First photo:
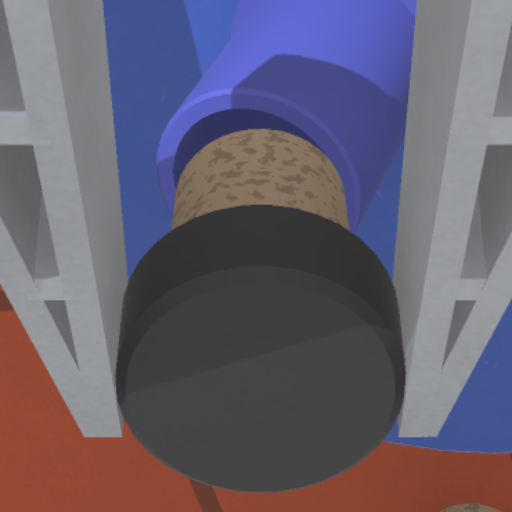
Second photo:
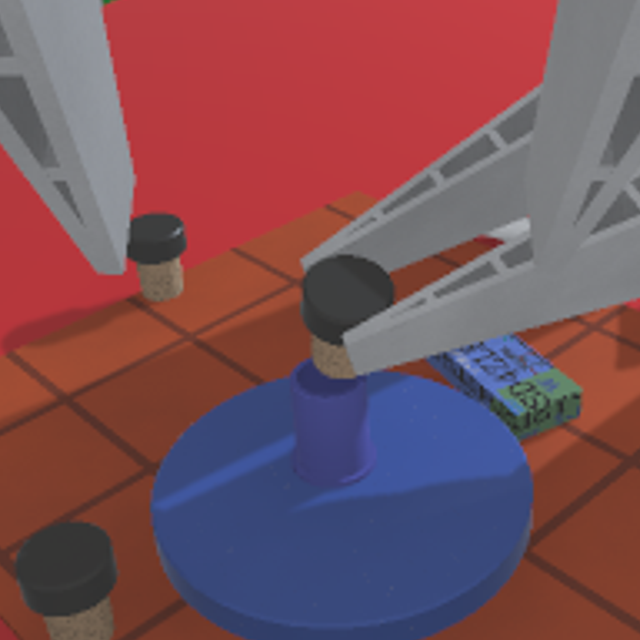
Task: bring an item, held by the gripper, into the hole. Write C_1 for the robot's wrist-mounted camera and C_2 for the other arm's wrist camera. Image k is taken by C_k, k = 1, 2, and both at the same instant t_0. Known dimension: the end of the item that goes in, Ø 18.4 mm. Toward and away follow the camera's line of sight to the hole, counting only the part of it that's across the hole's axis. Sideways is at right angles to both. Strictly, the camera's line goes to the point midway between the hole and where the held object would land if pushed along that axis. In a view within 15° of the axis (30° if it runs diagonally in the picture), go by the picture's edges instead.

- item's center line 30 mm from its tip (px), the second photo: (348, 287)
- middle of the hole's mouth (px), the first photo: (255, 188)
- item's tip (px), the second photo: (341, 355)
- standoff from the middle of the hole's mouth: 7.9 mm
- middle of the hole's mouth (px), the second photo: (327, 375)
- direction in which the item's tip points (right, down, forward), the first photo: [-0.01, -0.67, 0.74]
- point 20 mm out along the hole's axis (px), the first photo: (191, 291)
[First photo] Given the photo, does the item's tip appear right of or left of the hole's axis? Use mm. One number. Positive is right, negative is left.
+1.2
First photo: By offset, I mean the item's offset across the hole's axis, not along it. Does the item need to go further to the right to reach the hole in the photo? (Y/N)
N
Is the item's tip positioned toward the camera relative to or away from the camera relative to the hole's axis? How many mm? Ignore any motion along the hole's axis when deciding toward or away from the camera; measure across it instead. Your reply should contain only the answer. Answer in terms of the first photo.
toward, 4.5 mm
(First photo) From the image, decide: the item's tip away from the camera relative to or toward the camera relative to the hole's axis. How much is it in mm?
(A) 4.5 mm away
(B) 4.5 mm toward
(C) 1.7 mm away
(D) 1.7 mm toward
B
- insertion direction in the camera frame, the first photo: [0.31, -0.63, 0.71]
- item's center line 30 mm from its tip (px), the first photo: (260, 389)
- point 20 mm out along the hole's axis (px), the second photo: (323, 319)
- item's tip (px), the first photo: (260, 203)
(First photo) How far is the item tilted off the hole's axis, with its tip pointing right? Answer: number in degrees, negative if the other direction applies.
-17
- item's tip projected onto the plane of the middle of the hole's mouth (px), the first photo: (284, 165)
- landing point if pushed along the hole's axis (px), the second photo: (342, 377)
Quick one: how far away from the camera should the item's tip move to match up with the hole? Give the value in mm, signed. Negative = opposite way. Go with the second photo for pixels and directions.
+1.7
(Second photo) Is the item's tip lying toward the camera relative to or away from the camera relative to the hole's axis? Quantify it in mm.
toward, 1.7 mm
